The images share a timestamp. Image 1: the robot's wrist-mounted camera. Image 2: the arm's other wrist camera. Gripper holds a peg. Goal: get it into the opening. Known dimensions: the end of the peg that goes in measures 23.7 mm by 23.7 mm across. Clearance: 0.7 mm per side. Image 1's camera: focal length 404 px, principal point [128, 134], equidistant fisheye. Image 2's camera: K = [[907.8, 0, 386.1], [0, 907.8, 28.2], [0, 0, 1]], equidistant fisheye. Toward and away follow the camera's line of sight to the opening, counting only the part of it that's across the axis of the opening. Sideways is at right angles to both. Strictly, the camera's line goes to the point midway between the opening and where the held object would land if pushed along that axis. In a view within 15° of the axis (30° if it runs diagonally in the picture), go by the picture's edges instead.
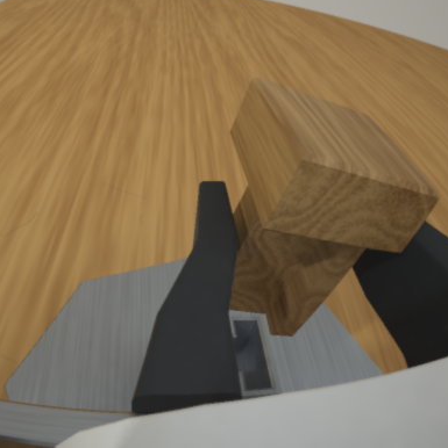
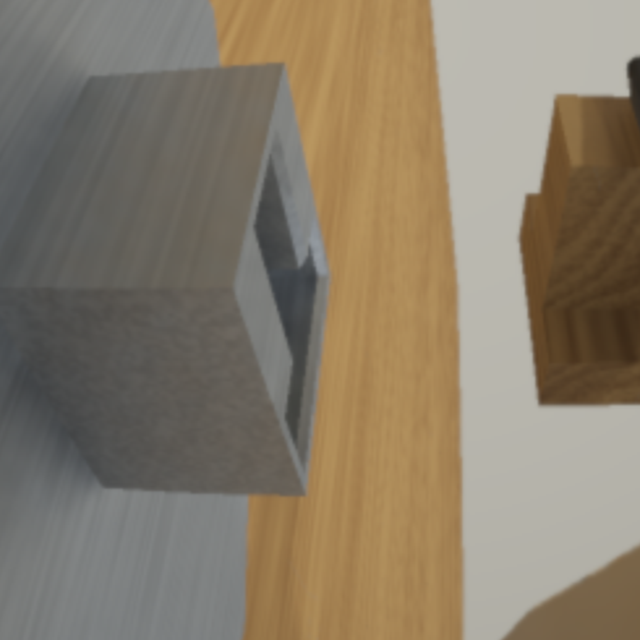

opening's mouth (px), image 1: [226, 352]
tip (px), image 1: [243, 295]
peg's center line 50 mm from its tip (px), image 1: [345, 130]
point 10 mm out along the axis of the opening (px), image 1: [236, 334]
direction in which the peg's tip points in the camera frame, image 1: [-0.26, 0.84, 0.47]
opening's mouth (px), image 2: [293, 279]
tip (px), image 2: [544, 229]
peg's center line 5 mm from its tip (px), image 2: [596, 230]
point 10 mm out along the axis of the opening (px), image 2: [398, 275]
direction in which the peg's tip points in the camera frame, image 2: [-1.00, -0.05, 0.01]
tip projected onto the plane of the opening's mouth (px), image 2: [293, 245]
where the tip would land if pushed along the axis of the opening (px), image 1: [219, 343]
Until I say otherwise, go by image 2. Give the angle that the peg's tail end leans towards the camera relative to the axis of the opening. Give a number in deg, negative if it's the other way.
-6
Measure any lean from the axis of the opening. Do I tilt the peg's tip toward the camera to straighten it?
No.
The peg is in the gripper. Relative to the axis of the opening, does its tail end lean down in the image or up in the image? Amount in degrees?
down, 6°
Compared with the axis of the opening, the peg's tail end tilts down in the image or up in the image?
down
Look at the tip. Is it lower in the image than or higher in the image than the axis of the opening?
higher
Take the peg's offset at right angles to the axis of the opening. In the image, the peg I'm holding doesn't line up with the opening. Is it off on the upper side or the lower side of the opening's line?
upper
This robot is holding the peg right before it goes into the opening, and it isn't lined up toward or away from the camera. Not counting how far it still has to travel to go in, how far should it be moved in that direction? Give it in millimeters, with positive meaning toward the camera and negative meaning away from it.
+0.8 mm
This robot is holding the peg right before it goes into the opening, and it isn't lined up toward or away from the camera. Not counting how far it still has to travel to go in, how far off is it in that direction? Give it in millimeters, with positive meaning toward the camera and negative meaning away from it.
-0.8 mm
